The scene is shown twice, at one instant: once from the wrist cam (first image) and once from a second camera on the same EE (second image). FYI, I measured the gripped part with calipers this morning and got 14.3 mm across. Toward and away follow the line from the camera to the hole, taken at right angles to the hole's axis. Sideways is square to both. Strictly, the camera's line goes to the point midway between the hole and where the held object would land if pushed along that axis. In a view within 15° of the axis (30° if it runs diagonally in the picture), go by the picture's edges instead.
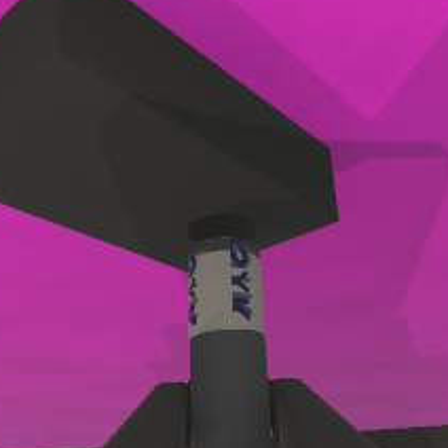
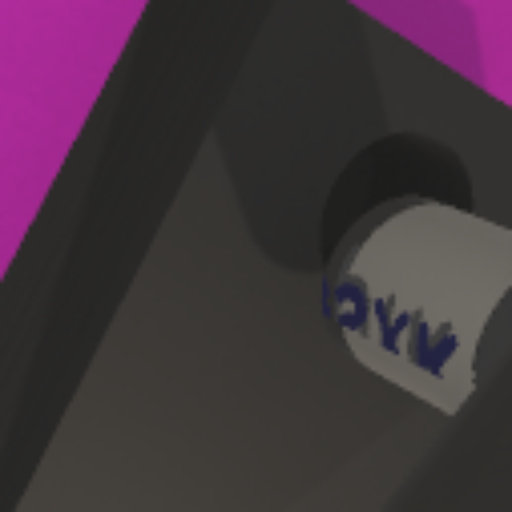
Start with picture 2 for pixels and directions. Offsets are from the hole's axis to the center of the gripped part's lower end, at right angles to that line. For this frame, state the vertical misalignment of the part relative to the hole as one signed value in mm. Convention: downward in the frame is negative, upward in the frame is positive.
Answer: -4.7 mm
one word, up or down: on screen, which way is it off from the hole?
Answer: down
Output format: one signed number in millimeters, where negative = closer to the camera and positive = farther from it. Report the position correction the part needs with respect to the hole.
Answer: 3.8
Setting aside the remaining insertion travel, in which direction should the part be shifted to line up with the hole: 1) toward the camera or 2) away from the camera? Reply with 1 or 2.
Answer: 2
